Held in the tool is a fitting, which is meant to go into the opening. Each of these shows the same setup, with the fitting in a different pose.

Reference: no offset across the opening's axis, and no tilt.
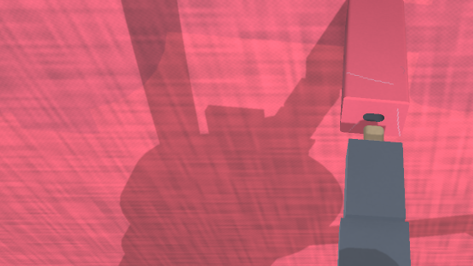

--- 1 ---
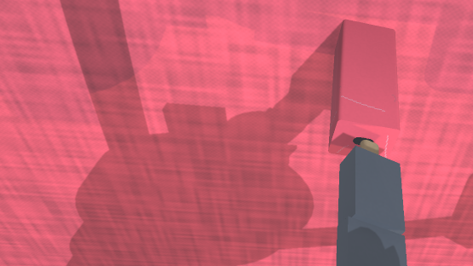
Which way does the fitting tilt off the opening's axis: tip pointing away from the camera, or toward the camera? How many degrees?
5° away

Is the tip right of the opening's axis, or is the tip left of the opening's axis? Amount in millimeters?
1.6 mm right

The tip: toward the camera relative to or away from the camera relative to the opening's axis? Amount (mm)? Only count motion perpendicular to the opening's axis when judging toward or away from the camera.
0.8 mm toward

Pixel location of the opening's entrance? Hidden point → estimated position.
(363, 141)

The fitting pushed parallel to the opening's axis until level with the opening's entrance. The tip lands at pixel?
(369, 139)

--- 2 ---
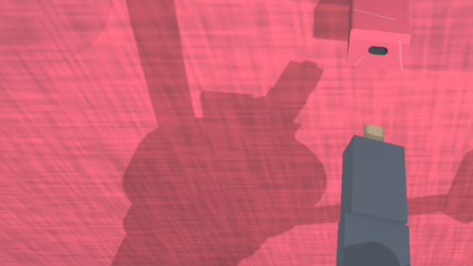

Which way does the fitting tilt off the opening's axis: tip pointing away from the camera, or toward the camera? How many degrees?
0°

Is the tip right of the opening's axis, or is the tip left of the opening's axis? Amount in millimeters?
1.4 mm left

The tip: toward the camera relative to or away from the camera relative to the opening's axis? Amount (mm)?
1.7 mm away

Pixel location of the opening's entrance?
(378, 50)

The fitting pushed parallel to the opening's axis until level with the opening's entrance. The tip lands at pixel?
(373, 55)

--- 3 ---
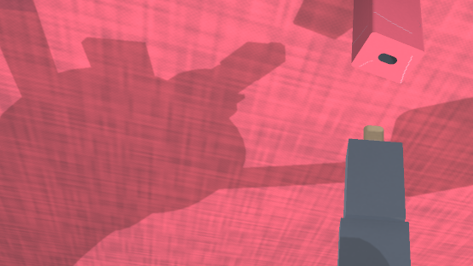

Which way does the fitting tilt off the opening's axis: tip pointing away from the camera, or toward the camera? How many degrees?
0°

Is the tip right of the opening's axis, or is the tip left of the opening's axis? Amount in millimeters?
4.0 mm left

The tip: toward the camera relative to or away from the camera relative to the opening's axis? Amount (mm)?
1.0 mm away

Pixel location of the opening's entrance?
(387, 59)

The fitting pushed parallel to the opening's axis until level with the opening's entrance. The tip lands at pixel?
(373, 61)
